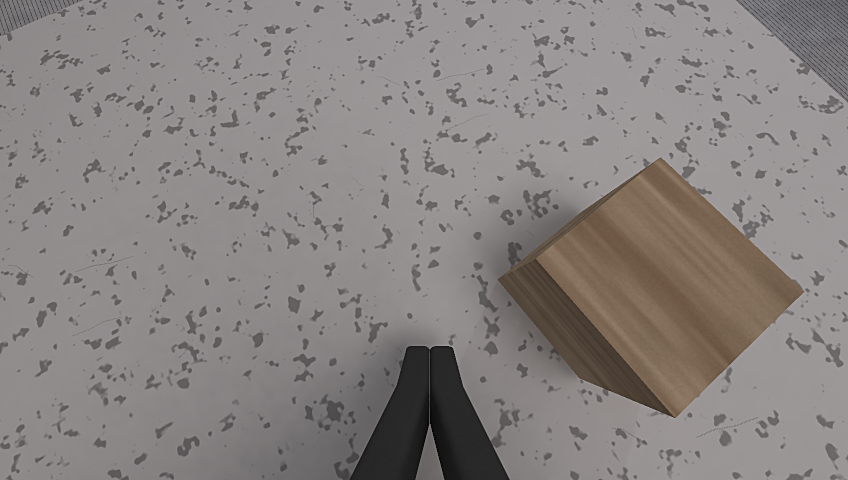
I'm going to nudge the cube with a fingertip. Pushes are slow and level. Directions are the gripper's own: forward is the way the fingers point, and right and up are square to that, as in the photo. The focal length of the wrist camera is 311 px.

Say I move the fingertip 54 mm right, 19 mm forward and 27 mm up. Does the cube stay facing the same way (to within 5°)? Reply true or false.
false

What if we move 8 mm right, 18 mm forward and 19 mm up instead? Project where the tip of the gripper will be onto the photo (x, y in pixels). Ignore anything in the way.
(448, 301)

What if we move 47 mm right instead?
(551, 368)
